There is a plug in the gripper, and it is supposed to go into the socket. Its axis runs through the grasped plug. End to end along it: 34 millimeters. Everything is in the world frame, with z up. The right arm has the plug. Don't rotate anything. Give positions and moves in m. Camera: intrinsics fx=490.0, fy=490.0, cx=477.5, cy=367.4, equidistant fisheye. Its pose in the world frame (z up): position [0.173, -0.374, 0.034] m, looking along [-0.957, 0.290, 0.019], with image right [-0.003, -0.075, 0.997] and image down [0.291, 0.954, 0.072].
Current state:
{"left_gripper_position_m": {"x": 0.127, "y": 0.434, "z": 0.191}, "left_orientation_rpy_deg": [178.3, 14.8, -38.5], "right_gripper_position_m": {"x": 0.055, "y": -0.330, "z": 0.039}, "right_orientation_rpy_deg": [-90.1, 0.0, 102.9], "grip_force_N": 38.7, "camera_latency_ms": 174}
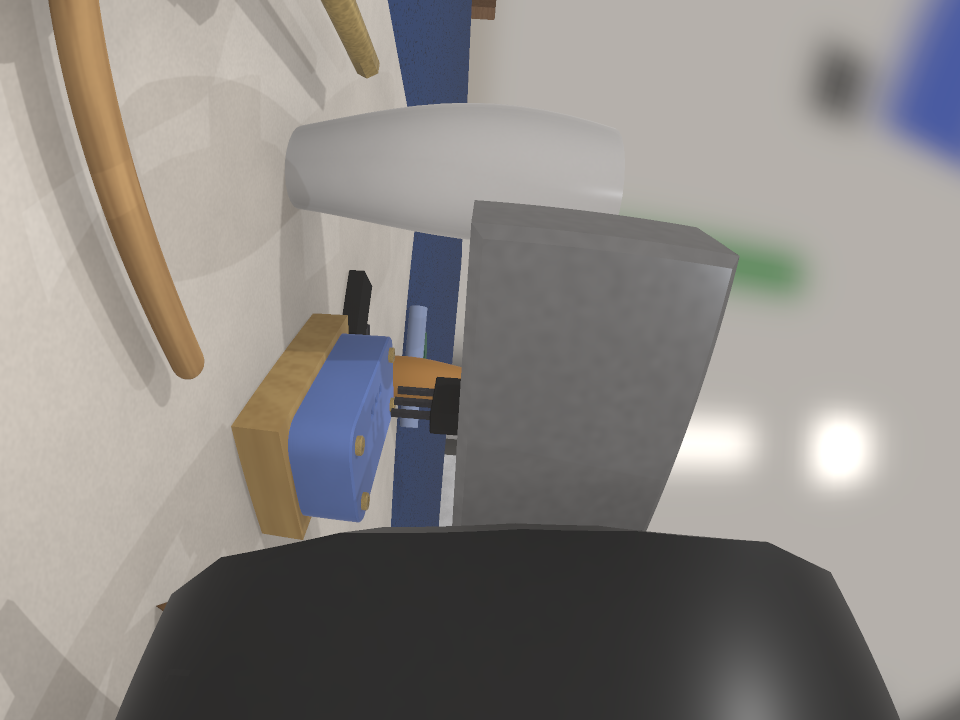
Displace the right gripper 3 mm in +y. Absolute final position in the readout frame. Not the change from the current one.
{"x": 0.055, "y": -0.327, "z": 0.039}
